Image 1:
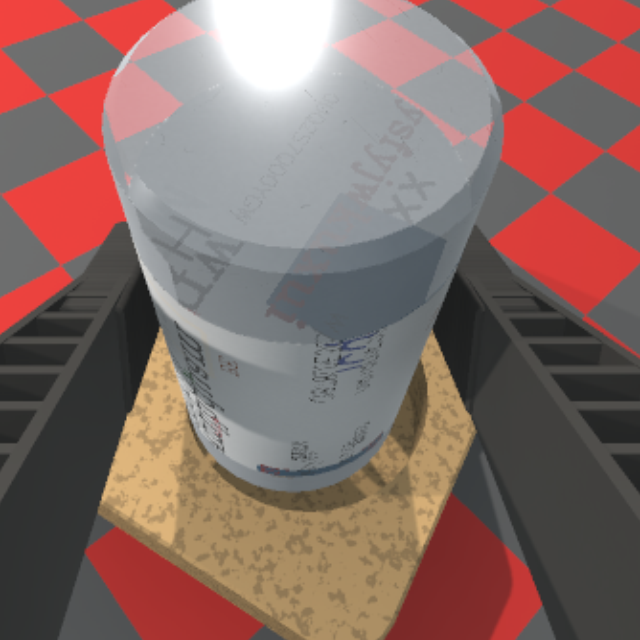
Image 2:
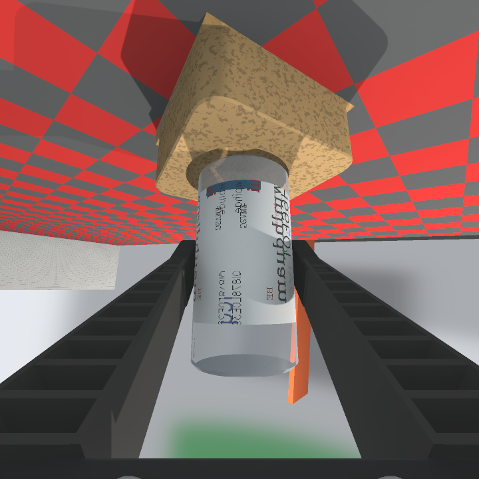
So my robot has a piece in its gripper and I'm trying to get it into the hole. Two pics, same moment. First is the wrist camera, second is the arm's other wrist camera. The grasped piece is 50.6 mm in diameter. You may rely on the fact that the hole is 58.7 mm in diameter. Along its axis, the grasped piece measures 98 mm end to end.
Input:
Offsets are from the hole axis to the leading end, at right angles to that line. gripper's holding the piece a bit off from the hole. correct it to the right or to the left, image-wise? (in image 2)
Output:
to the left

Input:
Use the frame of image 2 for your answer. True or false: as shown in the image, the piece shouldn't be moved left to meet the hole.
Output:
False
